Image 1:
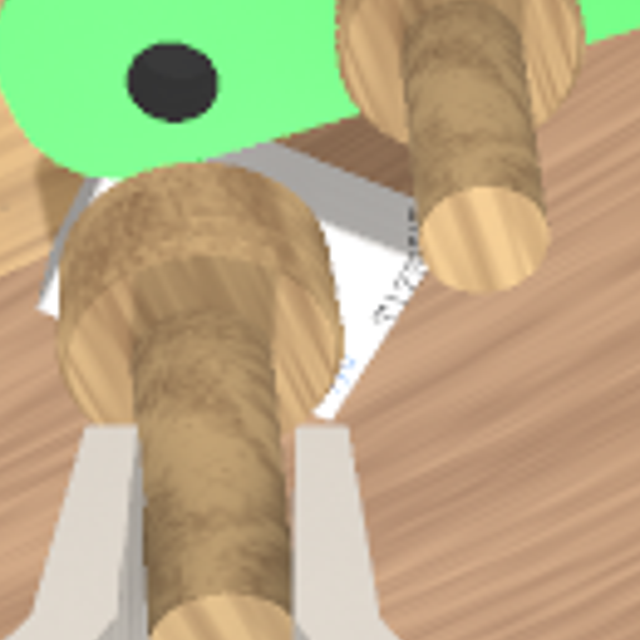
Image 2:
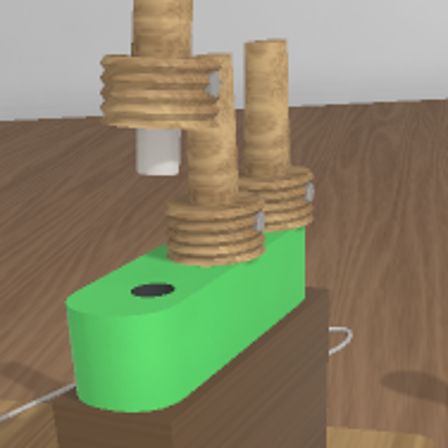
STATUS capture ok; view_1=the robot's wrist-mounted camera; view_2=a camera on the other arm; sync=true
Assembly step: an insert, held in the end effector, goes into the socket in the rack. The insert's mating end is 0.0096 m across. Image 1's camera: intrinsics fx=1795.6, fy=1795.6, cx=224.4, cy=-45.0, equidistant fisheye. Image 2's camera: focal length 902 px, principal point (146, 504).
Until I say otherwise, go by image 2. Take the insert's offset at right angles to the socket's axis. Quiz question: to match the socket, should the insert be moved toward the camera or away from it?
Toward it
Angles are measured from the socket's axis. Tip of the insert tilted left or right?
Left
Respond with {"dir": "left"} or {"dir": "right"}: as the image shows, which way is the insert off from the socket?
{"dir": "right"}
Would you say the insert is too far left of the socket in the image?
No
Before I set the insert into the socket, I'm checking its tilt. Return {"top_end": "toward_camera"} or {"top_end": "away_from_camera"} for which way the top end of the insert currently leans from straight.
{"top_end": "away_from_camera"}
